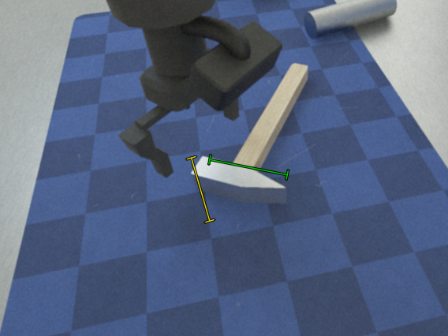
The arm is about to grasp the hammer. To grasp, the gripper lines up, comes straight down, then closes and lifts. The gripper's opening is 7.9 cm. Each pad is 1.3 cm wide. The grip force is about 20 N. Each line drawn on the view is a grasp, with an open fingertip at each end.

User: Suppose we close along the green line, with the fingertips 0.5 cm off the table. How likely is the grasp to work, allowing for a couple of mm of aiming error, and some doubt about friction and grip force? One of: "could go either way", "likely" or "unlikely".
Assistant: likely
